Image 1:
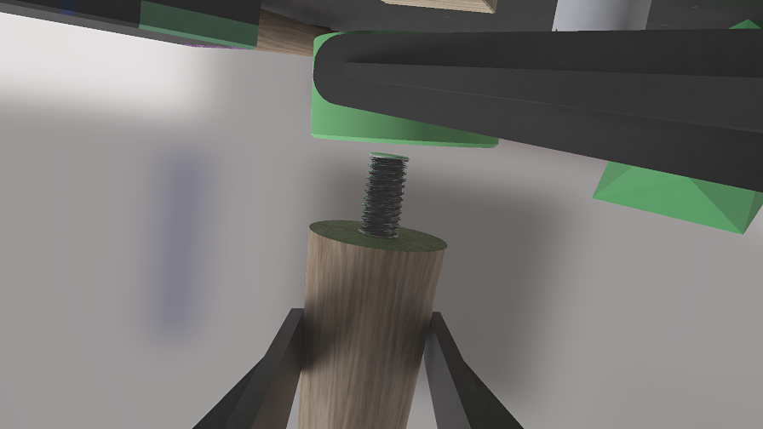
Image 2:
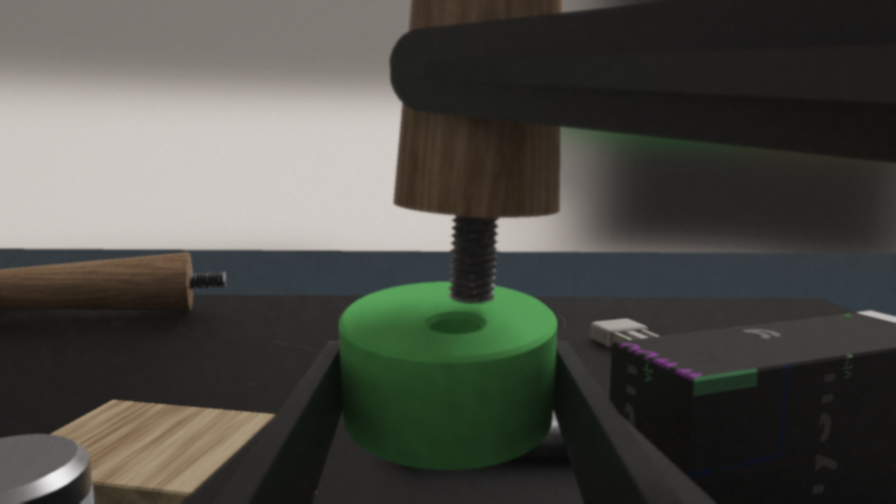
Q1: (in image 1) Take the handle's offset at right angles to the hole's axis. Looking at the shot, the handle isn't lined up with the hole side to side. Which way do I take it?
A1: Right
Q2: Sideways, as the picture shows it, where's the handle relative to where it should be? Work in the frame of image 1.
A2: Too far left
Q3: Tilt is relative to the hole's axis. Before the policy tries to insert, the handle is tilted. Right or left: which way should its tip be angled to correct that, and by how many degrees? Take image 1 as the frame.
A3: Left, 5 degrees
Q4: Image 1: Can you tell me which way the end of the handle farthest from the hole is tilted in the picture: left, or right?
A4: Left
